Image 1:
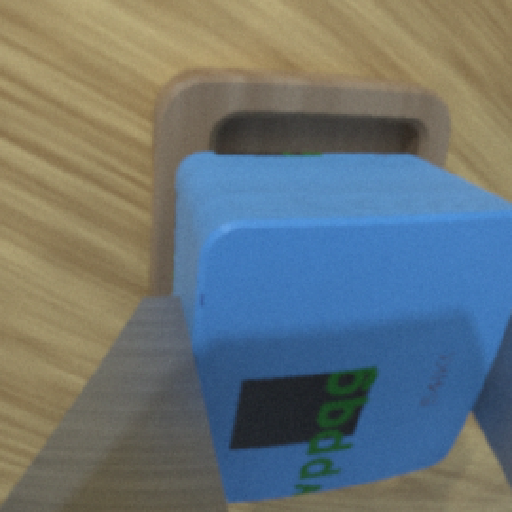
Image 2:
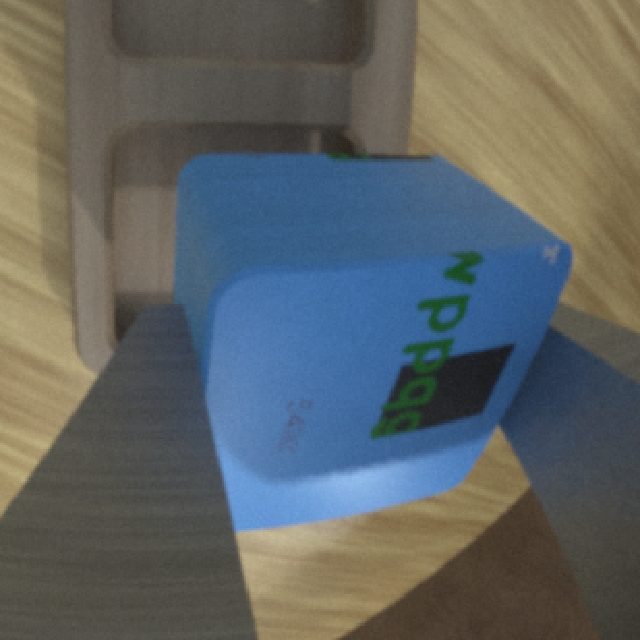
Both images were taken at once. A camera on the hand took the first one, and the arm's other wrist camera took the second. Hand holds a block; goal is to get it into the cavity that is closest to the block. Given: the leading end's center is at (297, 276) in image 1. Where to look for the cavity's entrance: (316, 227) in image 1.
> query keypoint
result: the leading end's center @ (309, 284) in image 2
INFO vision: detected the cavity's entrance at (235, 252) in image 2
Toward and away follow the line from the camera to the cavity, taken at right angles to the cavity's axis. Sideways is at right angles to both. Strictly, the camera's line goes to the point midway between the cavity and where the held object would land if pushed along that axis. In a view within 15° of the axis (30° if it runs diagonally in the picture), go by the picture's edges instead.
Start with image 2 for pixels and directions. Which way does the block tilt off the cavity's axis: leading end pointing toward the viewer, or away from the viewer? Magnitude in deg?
5.4° toward
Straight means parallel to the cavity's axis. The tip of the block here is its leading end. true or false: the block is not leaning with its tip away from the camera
true
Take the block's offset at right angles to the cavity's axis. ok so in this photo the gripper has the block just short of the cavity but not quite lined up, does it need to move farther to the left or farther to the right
farther to the left
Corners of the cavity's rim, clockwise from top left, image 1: (218, 118), (427, 125), (382, 306), (201, 319)
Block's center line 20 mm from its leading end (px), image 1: (328, 324)
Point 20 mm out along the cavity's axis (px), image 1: (345, 267)
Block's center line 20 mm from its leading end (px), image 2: (343, 345)
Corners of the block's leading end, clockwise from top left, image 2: (182, 157), (450, 157), (391, 369), (170, 389)
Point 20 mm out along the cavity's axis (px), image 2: (253, 291)
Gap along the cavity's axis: 20.5 mm
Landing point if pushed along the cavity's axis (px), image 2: (283, 246)
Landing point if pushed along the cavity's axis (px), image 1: (274, 233)
